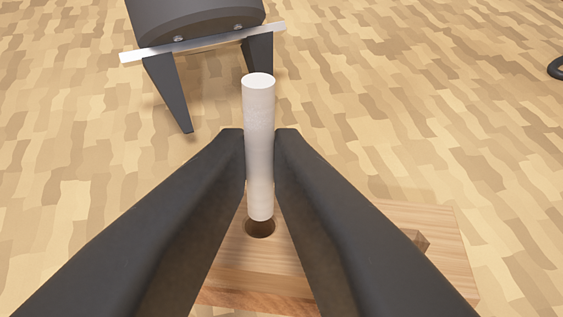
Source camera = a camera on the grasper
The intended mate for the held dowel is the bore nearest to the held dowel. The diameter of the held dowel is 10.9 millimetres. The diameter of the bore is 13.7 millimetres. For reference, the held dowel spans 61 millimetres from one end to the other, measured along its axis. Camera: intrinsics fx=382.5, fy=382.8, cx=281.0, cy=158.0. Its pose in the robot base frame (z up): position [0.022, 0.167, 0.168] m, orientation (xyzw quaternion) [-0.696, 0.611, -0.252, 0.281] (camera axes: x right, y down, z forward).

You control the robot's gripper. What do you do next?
It's lined up and straight, so slide it straight in.
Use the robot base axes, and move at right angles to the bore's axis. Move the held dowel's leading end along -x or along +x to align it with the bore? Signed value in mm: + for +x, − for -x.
0.0
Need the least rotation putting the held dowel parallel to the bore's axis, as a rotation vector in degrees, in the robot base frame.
[0, 0, 0]
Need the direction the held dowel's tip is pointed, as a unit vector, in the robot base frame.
[-0.11, 0.00, -0.99]
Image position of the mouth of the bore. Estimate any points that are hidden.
(260, 224)
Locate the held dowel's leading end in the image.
(260, 211)
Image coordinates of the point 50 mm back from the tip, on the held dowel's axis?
(258, 110)
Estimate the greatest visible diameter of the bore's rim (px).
31 px
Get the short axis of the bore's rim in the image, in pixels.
24 px
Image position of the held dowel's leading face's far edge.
(260, 202)
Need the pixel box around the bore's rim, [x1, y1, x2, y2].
[244, 212, 275, 236]
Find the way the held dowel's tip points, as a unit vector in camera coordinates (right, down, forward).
[-0.02, 0.78, 0.63]
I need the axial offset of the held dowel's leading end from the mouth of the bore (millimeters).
8.3 mm
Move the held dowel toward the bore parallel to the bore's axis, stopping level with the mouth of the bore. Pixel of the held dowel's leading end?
(260, 224)
